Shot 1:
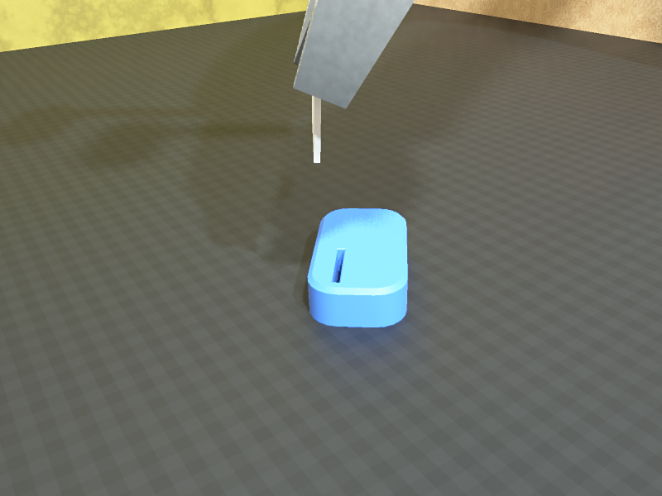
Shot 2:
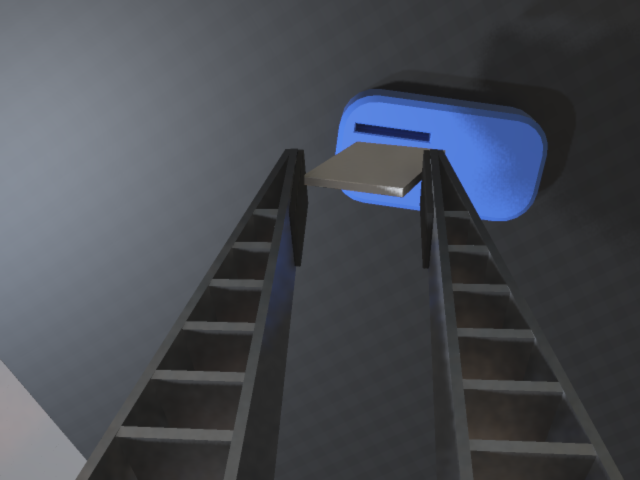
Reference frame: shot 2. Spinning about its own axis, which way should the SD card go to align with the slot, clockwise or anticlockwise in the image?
It should go clockwise.

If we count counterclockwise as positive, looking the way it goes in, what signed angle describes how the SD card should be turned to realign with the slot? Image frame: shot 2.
-8°

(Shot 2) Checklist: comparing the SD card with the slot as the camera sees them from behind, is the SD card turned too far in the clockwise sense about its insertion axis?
No

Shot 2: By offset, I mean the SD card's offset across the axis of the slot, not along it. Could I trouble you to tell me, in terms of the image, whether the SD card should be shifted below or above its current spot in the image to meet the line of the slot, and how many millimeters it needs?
Below, 6.3 mm

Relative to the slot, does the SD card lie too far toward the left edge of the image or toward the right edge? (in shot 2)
It lies too far toward the right edge.

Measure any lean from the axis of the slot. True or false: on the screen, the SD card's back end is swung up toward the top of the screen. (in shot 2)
False

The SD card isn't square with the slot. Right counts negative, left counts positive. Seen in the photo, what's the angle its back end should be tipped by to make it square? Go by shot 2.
-21°

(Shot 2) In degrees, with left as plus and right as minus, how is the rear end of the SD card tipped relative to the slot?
+21°
